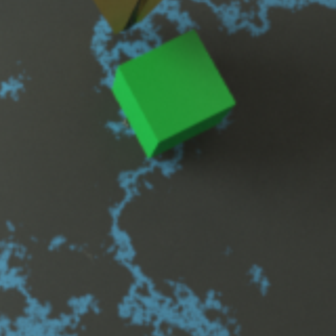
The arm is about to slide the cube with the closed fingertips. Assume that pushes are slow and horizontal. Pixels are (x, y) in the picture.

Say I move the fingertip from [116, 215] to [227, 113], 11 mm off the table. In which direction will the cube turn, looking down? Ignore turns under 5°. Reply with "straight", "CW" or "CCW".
CCW
